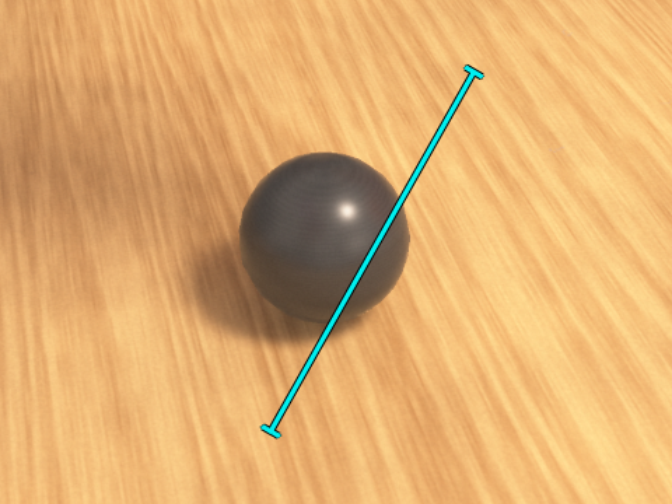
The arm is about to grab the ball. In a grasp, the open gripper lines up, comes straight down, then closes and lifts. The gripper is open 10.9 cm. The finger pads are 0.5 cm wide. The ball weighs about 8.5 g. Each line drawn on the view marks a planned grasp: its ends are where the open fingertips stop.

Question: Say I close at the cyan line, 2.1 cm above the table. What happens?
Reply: It slips out as the fingers close.
